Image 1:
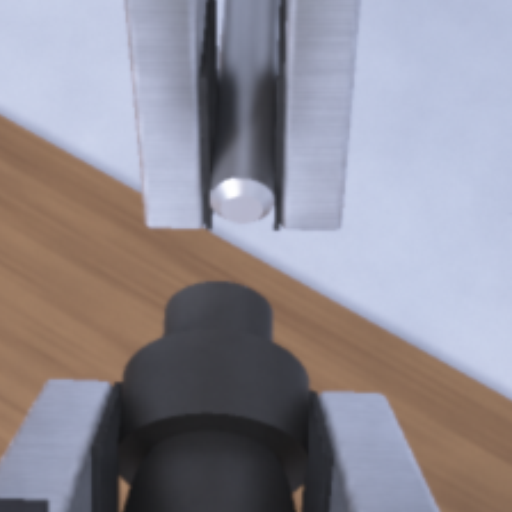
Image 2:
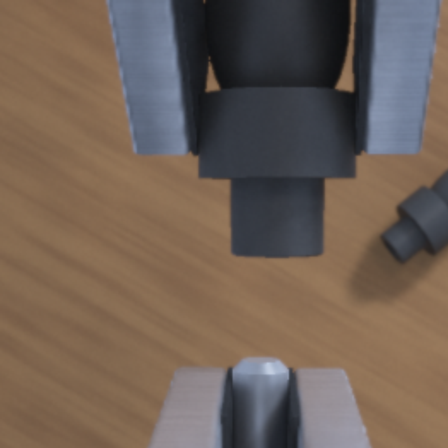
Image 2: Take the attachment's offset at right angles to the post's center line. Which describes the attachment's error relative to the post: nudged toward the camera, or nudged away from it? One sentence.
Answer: It's nudged away from the camera.
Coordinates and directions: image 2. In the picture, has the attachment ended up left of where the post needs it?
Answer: No
